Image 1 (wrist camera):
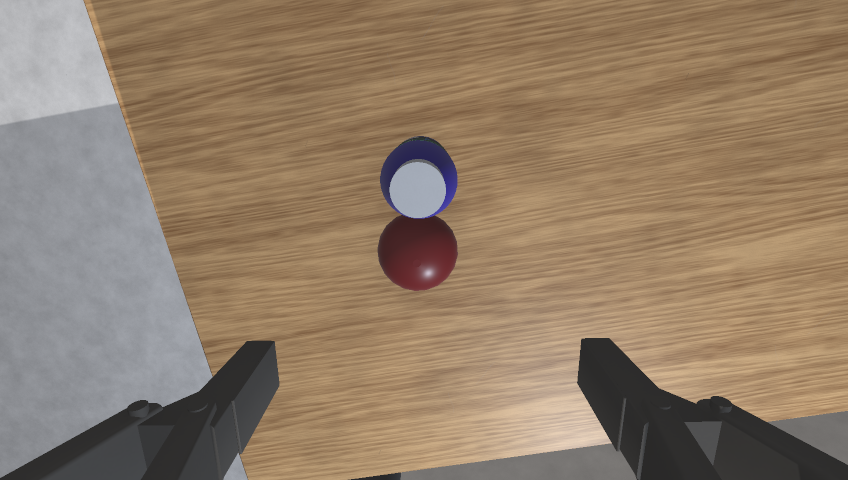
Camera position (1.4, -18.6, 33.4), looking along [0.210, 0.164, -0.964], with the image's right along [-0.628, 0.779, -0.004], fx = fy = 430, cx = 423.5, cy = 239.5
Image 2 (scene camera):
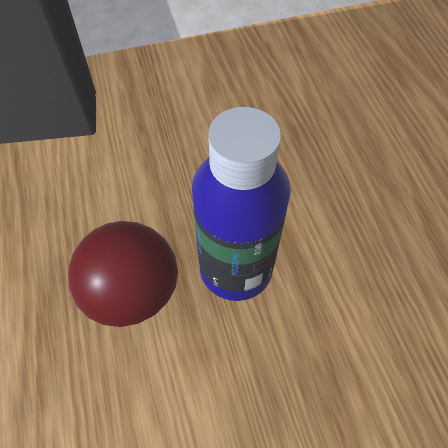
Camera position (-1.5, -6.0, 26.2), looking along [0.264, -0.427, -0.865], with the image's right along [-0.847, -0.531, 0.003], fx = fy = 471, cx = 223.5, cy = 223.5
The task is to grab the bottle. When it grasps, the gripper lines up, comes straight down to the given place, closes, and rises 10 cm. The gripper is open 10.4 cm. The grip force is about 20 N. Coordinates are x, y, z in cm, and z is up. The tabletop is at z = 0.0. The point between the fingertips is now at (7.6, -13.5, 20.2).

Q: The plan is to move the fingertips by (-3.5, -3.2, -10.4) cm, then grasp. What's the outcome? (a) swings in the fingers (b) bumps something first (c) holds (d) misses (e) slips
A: c

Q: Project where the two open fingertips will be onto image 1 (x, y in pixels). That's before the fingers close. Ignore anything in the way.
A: (328, 184) and (517, 182)

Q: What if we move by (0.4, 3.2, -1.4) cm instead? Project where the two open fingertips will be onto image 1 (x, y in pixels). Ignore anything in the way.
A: (351, 397) and (617, 395)

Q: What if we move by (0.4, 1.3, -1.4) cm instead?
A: (311, 370) and (583, 368)
